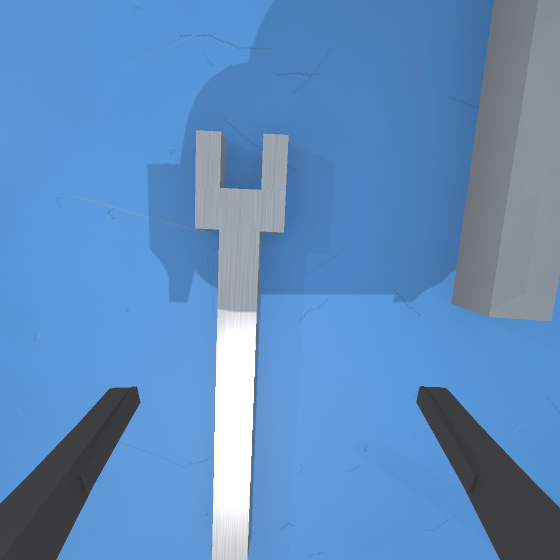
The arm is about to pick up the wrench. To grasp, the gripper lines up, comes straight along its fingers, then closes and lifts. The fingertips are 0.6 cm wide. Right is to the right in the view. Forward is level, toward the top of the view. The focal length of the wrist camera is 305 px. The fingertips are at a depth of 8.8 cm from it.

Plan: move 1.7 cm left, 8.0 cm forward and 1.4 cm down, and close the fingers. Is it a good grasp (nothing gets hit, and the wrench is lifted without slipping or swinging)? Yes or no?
No

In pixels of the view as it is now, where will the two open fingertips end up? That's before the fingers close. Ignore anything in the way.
[89, 118] and [355, 119]

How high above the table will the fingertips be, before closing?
2.4 cm
